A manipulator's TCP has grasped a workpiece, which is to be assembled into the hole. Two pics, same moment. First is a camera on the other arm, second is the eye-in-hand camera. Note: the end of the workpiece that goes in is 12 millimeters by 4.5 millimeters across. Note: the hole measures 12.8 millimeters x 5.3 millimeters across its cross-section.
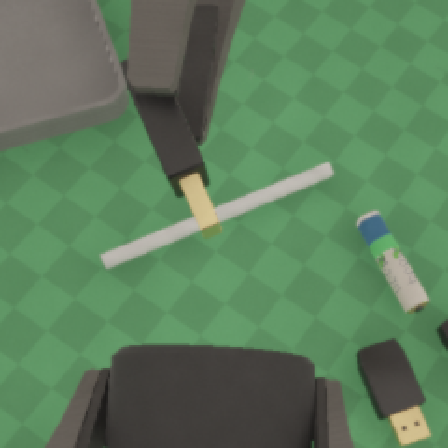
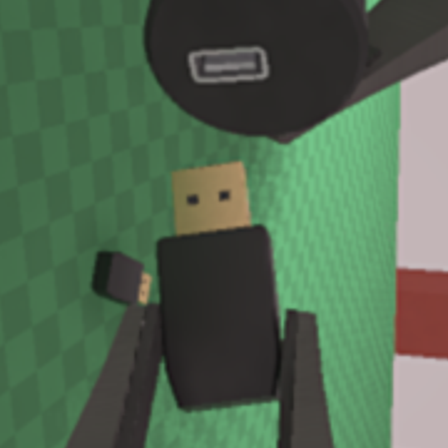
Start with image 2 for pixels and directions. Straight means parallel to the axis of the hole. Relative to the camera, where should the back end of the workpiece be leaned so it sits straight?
Toward the camera
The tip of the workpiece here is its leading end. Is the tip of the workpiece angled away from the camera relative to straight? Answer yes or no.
no
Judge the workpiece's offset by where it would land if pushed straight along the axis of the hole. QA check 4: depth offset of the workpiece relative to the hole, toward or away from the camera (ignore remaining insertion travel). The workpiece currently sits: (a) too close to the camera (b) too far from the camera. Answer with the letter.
b
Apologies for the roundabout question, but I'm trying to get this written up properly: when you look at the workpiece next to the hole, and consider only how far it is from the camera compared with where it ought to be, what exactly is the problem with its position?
It's too far from the camera
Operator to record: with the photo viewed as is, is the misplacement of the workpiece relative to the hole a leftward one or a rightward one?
Leftward
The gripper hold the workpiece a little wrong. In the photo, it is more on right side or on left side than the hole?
Left side
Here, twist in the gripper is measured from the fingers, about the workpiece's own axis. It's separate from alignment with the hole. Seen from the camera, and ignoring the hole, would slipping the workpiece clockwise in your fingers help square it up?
Yes
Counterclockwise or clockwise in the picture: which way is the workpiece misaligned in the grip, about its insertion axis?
counterclockwise
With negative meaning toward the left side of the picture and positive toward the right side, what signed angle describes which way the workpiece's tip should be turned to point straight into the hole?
+12°
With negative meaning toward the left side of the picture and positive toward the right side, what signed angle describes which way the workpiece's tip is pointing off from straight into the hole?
-12°
